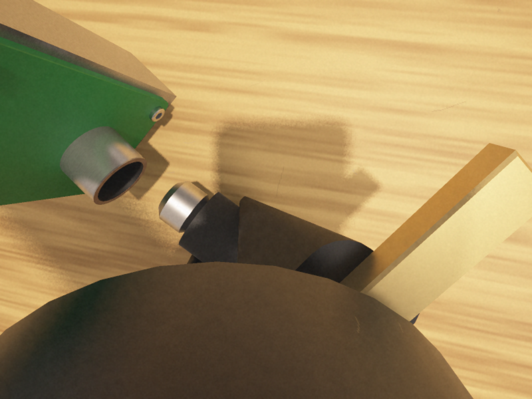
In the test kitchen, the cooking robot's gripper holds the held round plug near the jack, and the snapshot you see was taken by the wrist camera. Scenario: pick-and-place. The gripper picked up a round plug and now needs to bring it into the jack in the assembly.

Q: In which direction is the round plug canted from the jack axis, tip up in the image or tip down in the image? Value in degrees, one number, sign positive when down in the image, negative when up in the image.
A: 8

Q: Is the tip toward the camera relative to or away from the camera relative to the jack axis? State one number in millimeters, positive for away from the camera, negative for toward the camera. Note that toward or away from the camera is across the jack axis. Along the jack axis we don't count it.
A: 14.1

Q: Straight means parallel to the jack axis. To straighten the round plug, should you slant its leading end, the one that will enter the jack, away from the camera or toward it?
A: away

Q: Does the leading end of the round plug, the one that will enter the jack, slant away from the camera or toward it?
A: toward

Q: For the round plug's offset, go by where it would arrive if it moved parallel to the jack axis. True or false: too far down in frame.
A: False

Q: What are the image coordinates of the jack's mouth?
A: (121, 181)

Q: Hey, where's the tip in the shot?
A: (169, 195)

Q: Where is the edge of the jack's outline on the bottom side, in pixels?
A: (99, 200)

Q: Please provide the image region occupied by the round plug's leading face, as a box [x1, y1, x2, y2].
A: [158, 182, 179, 209]

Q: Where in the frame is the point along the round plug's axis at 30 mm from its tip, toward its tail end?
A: (234, 243)

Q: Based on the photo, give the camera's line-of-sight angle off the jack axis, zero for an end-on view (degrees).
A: 69 degrees

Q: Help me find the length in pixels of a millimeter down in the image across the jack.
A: 3.1

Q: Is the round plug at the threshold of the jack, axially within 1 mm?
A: no

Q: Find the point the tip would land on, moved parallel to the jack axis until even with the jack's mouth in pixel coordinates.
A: (149, 176)

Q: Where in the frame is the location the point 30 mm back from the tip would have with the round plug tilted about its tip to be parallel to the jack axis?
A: (226, 251)
